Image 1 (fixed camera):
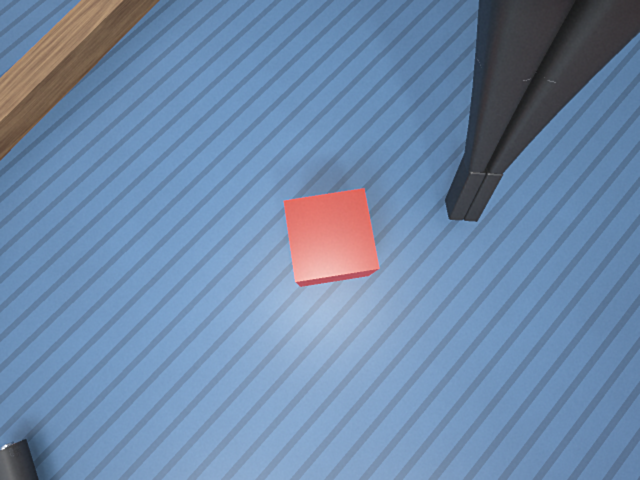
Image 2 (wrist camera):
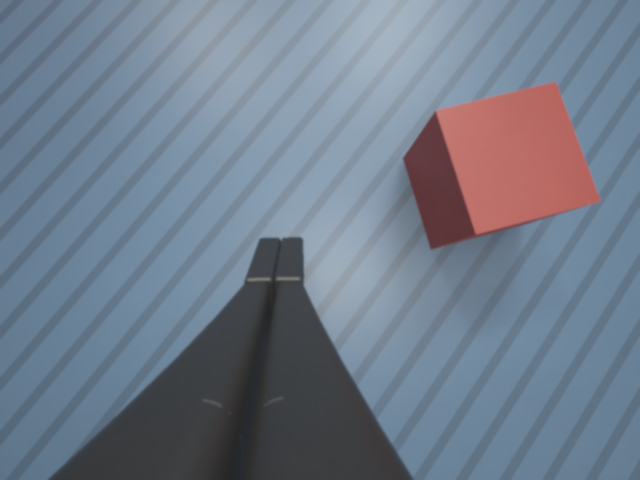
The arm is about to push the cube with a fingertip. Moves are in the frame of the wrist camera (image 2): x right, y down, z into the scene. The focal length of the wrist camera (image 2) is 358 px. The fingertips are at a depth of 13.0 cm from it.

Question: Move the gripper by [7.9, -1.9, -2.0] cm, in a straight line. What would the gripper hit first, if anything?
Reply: The cube

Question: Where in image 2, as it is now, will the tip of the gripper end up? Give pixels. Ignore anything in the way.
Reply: [532, 198]
